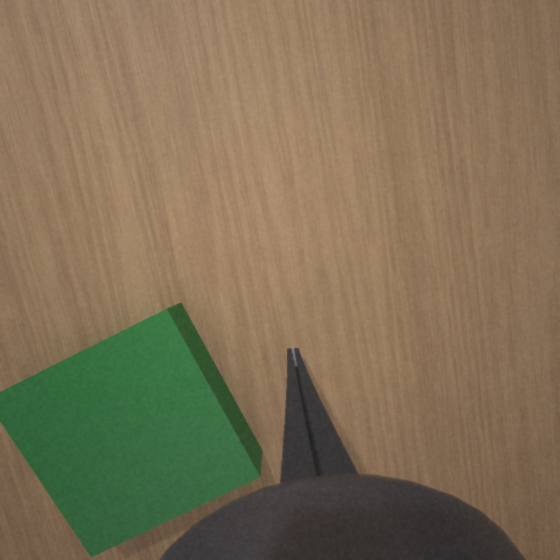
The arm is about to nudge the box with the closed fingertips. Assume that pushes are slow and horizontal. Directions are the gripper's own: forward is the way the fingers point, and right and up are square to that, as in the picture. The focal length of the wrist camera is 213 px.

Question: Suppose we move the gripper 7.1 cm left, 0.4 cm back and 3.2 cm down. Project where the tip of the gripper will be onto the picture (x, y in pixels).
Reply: (196, 398)

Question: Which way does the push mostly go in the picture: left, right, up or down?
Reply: left

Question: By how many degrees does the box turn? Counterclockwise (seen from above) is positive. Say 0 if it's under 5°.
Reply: 0
